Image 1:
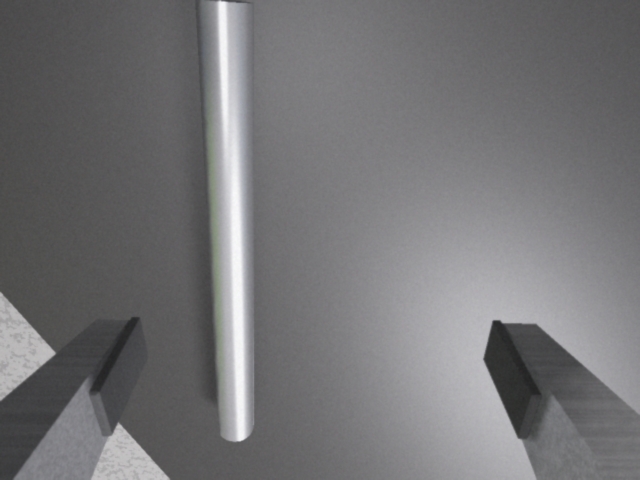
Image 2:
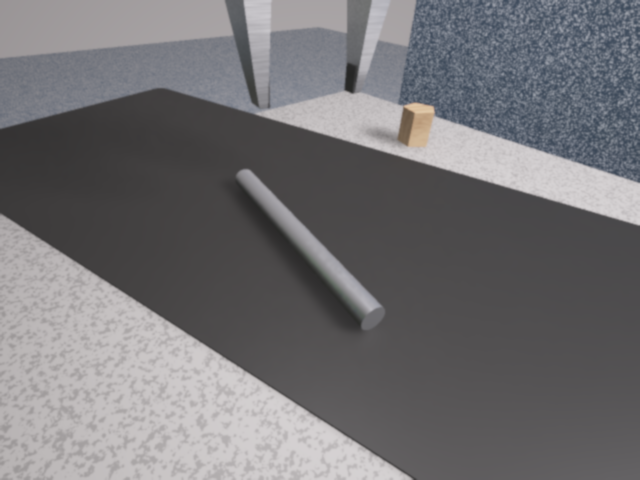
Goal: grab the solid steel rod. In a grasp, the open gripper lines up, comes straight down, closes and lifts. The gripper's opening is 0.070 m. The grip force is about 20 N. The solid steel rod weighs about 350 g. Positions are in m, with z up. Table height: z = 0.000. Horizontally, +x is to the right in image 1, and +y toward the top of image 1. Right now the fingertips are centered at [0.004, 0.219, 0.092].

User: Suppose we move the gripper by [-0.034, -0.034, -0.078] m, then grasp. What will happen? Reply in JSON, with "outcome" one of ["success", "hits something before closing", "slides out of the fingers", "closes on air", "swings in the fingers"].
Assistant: {"outcome": "slides out of the fingers"}
